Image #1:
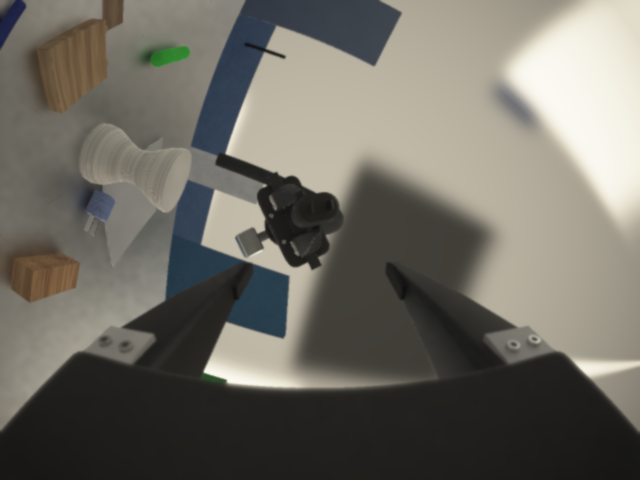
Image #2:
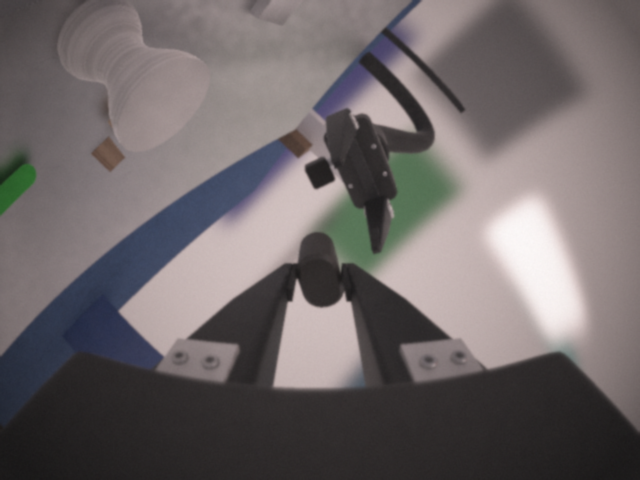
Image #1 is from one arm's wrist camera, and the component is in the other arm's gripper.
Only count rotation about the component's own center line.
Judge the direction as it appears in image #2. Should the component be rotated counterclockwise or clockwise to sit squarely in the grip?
clockwise
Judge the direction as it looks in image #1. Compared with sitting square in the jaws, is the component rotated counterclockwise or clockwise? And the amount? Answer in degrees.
clockwise, 15°
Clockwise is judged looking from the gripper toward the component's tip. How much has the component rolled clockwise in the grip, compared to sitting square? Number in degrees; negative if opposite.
-15
